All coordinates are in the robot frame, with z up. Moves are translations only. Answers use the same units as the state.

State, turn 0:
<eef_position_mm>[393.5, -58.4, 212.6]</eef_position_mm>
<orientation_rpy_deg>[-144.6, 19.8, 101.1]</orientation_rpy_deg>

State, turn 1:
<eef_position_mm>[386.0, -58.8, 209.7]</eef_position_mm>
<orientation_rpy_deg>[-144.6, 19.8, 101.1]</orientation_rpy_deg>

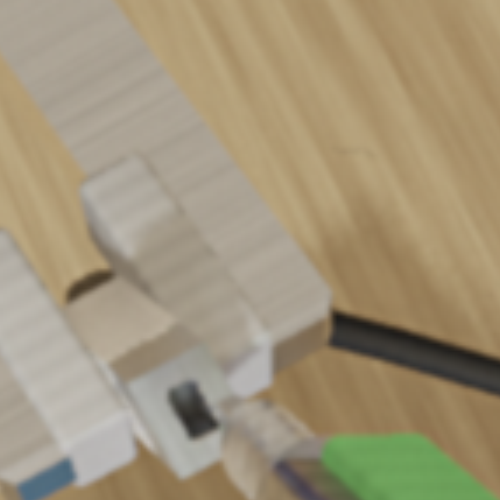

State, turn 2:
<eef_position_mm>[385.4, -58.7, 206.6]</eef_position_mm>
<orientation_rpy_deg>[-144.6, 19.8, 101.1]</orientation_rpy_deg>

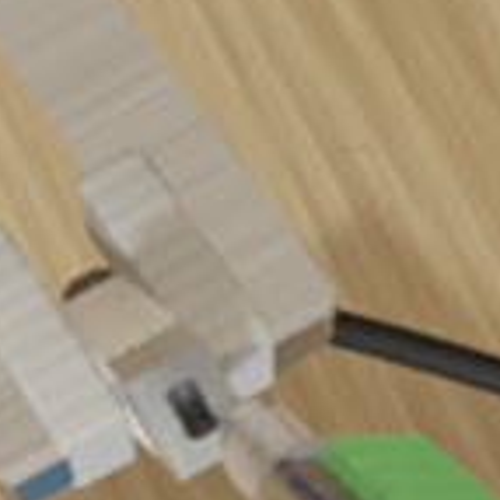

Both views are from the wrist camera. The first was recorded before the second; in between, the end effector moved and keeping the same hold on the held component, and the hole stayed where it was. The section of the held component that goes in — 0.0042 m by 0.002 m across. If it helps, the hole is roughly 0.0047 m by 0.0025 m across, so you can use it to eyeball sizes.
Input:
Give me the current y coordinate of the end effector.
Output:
-58.7 mm

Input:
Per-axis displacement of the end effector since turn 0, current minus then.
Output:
[-8.1, -0.3, -6.0]

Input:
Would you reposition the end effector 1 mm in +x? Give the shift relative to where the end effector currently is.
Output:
[1.0, 0.0, 0.0]
